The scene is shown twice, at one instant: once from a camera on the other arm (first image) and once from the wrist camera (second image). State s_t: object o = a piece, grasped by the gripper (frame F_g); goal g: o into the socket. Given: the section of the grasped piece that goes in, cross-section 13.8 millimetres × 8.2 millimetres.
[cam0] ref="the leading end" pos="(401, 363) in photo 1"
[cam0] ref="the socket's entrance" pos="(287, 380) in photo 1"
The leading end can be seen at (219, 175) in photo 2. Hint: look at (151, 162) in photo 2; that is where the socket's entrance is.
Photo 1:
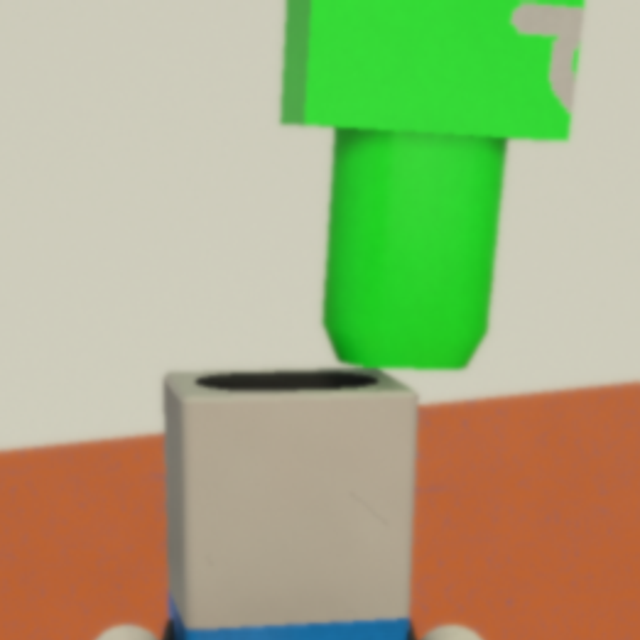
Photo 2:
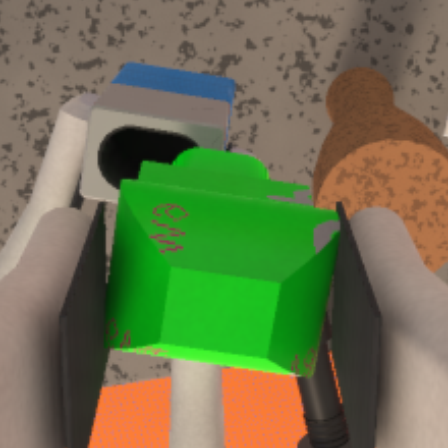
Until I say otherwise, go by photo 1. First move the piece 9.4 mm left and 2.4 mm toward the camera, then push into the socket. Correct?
No. Tilt the piece's rear end 3° left, pivoting on its leading end. Then make that move, and slide it straight in.
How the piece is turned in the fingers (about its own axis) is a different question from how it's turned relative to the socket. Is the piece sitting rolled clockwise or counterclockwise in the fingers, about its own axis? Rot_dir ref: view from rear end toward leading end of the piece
Clockwise
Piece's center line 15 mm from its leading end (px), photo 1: (418, 169)
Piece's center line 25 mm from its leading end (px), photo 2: (219, 227)
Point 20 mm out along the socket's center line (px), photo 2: (135, 199)
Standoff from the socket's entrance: 1.2 mm
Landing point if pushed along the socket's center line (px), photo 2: (220, 173)
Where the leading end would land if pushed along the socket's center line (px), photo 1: (401, 378)
